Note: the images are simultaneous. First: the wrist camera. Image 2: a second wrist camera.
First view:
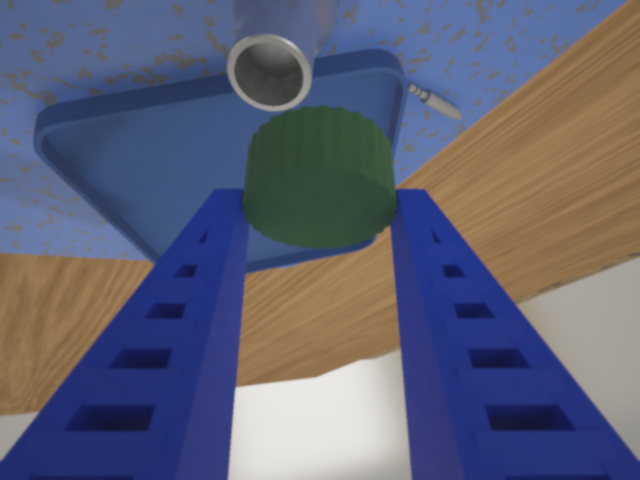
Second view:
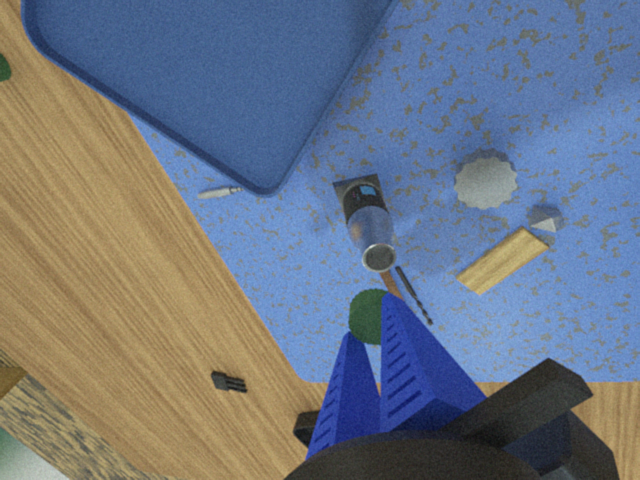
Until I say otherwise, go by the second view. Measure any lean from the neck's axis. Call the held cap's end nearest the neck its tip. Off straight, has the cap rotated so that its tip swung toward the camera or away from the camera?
Away from the camera
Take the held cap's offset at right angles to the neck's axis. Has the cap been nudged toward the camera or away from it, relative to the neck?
Away from it
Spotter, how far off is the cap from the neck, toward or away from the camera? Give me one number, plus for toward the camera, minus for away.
-9.1 mm
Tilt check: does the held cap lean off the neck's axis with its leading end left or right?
Right
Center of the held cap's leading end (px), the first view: (319, 158)
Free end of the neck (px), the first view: (269, 76)
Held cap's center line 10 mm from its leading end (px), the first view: (319, 209)
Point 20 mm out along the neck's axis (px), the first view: (253, 140)
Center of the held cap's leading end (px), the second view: (375, 309)
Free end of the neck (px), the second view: (379, 258)
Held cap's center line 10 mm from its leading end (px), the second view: (375, 323)
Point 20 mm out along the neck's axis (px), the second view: (386, 282)
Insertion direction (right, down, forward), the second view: [-0.03, -0.50, 0.86]
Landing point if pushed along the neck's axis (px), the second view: (367, 276)
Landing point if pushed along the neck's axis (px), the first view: (327, 71)
